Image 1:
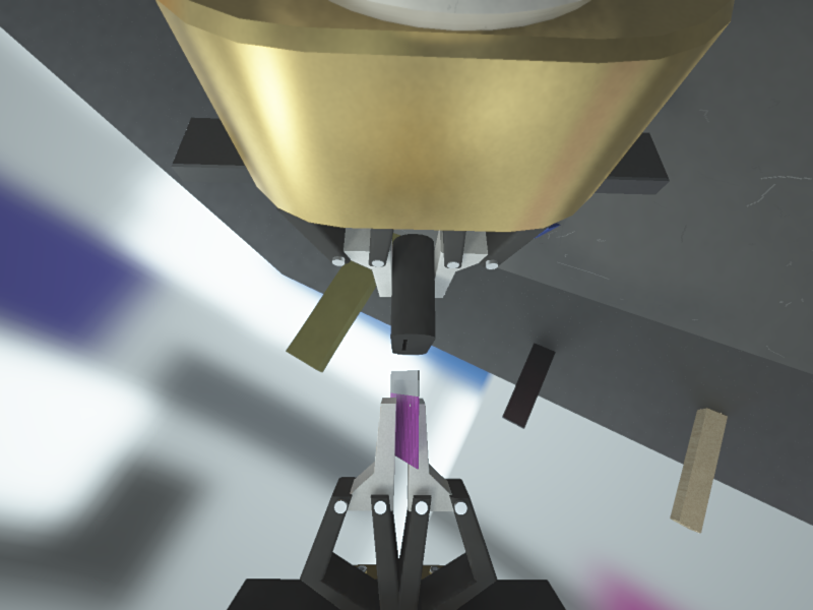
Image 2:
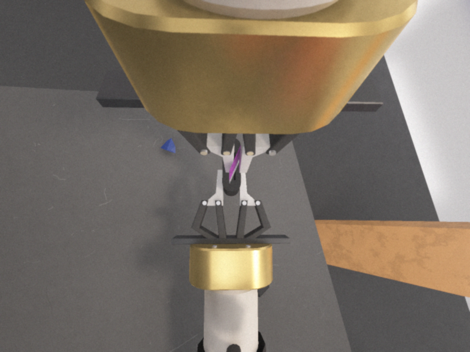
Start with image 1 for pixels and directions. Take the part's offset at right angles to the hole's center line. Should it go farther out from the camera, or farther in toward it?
Farther out from the camera, 7 mm.
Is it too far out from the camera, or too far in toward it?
Too far in toward the camera, 7 mm.
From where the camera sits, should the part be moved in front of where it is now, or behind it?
behind
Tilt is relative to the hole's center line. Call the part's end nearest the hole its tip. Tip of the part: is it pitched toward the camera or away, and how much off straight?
Toward, 4°
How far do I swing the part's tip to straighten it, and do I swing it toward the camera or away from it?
4°, away from the camera
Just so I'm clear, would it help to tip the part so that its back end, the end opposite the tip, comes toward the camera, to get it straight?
Yes
